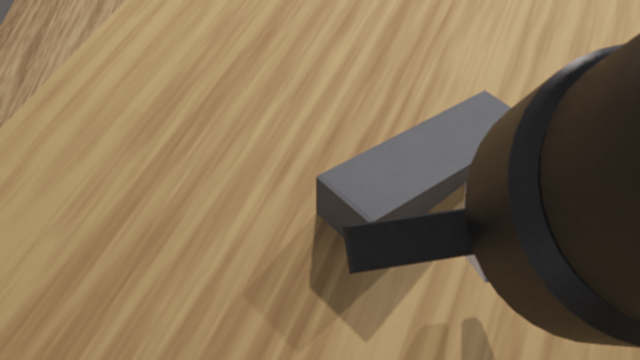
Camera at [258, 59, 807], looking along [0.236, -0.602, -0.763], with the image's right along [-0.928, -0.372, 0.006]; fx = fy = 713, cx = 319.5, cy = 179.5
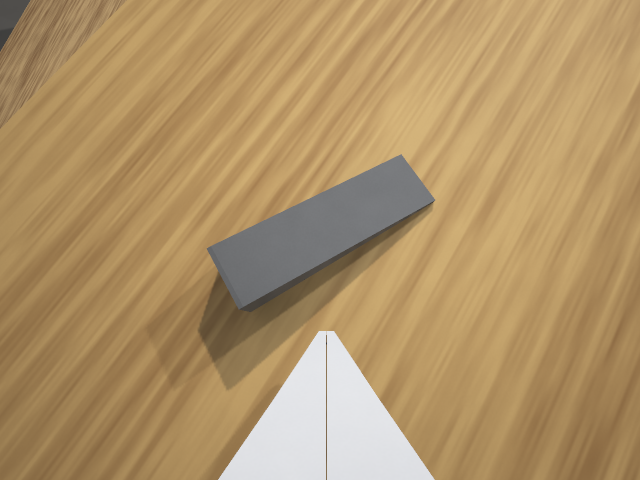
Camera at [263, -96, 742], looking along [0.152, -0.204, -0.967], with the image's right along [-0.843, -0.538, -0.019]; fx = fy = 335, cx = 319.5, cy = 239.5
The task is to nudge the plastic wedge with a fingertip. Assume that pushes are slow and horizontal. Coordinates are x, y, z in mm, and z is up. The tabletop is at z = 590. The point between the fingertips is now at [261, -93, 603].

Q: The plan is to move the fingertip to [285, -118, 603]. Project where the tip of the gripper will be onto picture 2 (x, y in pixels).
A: [310, 254]

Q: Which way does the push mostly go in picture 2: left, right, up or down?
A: up

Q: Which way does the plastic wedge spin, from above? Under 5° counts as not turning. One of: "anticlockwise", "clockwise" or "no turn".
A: no turn

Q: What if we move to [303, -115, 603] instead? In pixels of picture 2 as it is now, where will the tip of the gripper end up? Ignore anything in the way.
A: [269, 238]

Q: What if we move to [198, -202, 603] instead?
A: [579, 200]
